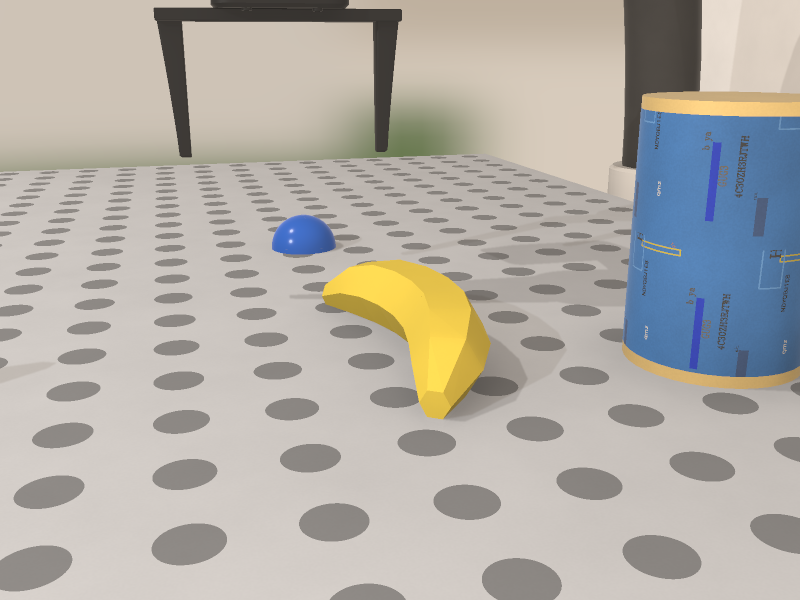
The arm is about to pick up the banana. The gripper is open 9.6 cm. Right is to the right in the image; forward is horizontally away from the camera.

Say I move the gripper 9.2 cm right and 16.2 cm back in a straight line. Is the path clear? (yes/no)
yes
